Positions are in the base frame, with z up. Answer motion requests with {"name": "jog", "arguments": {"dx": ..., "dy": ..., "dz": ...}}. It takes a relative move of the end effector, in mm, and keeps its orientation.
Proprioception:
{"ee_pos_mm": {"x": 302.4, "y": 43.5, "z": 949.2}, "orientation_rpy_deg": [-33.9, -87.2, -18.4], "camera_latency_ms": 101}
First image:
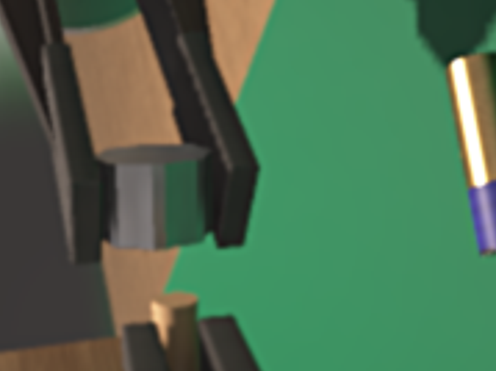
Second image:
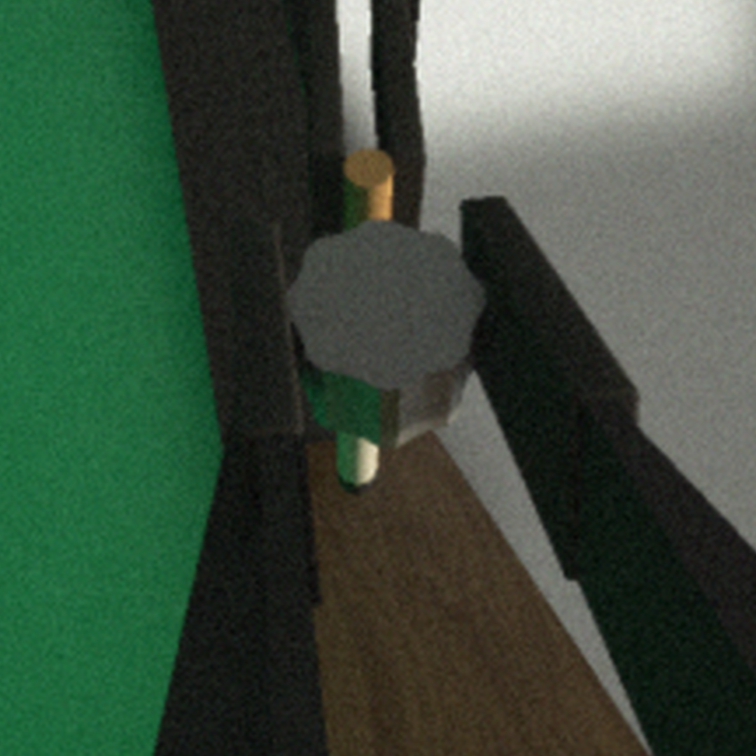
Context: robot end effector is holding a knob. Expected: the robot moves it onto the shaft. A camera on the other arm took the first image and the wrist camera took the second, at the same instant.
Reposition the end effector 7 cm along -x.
{"name": "jog", "arguments": {"dx": -70.0, "dy": 0.0, "dz": 0.0}}
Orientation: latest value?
[-33.9, -87.2, -18.4]
